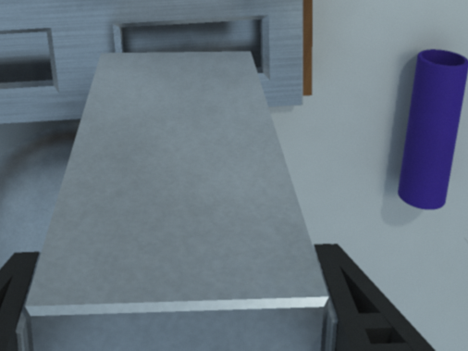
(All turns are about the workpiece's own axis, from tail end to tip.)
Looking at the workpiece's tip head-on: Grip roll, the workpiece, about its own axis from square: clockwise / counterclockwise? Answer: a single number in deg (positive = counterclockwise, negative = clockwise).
0
